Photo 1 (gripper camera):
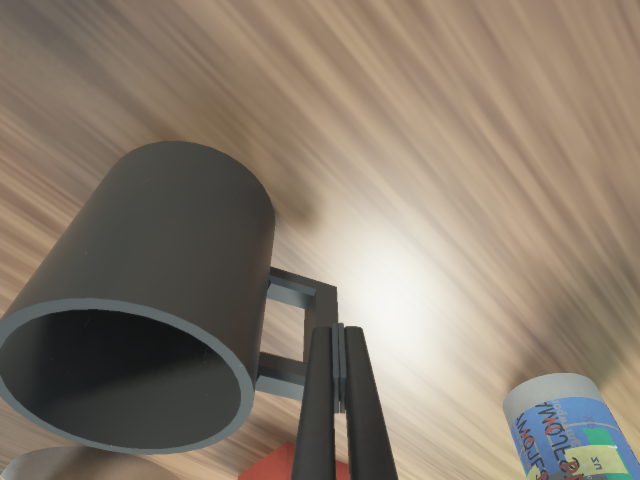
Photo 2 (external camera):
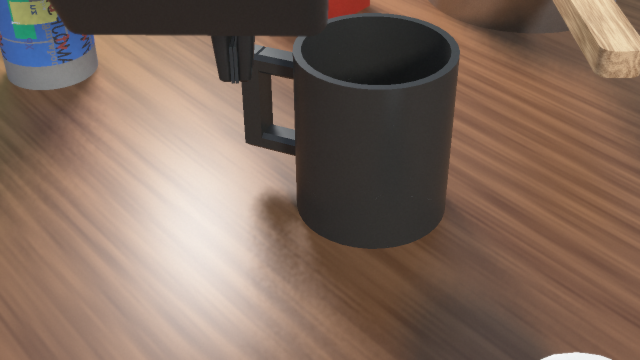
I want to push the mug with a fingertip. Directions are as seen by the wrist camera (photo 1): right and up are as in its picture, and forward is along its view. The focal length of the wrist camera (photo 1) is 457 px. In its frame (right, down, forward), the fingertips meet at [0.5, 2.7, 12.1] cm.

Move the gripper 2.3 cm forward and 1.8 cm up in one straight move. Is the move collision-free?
Yes

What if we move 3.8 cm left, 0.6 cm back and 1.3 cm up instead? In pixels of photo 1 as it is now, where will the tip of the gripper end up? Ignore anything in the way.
[186, 296]

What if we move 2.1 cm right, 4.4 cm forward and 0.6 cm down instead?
[391, 332]

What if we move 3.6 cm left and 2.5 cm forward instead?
[222, 324]

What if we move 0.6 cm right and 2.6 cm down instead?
[360, 439]

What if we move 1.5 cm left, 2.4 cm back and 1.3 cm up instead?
[273, 306]

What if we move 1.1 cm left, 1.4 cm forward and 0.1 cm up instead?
[298, 328]

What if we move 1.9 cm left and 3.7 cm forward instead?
[278, 317]
